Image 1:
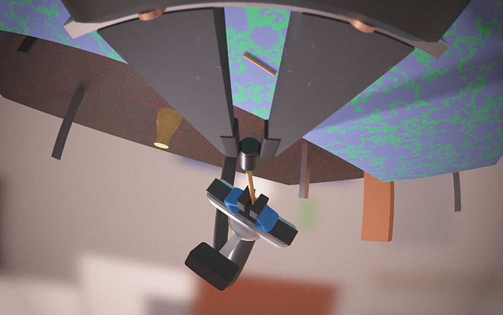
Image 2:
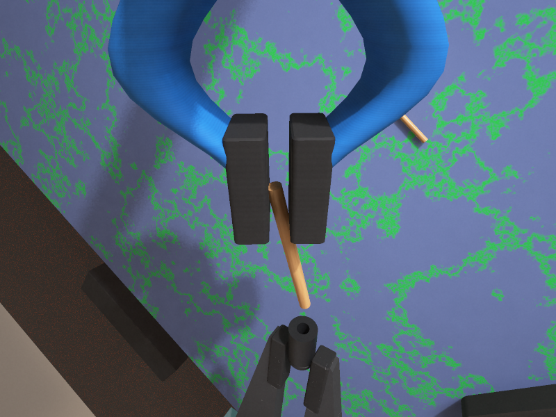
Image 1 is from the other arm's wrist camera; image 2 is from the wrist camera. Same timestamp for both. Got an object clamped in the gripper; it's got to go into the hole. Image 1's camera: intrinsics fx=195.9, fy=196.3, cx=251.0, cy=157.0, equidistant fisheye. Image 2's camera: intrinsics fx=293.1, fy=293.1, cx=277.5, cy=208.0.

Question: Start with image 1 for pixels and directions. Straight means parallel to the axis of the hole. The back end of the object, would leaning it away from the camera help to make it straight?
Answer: Yes
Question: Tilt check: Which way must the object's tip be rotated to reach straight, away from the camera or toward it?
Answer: The tip must be rotated 10° toward the camera.
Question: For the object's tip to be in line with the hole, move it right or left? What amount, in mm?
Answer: 0.0 mm
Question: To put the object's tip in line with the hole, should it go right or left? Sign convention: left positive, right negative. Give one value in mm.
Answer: 0.0
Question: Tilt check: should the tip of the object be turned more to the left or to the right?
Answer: right
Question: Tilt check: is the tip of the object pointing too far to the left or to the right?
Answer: left
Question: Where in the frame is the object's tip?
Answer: (248, 171)
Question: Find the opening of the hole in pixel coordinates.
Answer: (249, 162)
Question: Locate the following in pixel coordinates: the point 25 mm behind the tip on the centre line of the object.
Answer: (251, 186)
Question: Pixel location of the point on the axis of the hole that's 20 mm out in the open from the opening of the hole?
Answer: (248, 173)
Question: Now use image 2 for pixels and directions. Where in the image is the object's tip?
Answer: (304, 304)
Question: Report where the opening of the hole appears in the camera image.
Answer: (303, 328)
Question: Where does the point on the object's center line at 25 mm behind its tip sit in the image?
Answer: (294, 265)
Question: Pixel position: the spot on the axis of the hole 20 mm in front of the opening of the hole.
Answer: (304, 299)
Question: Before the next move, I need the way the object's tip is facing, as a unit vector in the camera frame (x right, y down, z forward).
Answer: [0.20, 0.76, 0.61]
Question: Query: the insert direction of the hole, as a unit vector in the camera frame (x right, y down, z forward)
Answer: [0.01, 0.83, 0.56]
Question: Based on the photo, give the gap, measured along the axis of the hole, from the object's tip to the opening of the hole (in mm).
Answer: 16.7 mm
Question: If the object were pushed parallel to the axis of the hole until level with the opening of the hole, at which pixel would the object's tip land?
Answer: (303, 328)
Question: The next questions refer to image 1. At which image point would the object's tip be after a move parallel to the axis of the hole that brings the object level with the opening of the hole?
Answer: (248, 162)
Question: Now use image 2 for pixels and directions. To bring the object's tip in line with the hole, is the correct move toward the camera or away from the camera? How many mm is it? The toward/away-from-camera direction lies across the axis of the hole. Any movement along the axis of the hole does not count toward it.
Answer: Toward, 0.2 mm
